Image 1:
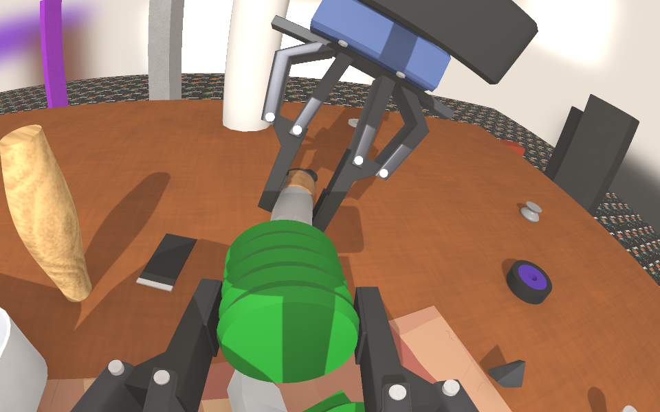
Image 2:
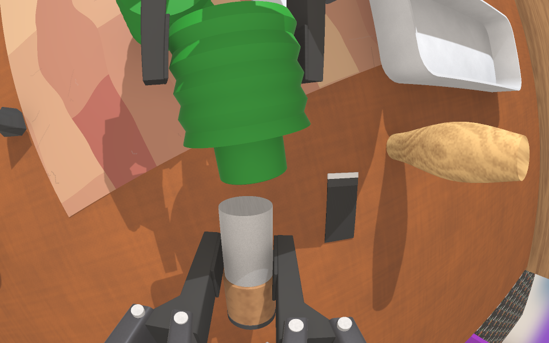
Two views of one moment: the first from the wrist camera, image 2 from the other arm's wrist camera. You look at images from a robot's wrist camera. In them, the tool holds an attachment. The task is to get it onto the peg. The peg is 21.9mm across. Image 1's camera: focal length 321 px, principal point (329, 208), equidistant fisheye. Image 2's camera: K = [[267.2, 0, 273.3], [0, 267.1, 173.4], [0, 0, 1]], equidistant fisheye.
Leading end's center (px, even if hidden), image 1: (280, 246)
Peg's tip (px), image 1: (289, 233)
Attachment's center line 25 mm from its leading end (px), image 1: (283, 282)
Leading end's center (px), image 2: (253, 172)
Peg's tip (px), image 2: (245, 205)
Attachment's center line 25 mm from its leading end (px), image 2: (242, 108)
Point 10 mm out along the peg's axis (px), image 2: (244, 181)
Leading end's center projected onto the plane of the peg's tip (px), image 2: (254, 205)
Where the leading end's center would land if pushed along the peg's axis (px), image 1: (283, 230)
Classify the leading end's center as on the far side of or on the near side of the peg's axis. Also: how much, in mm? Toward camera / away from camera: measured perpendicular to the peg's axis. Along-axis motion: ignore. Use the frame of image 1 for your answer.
1.1 mm to the near side
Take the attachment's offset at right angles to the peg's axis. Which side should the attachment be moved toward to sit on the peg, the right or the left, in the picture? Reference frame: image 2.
left
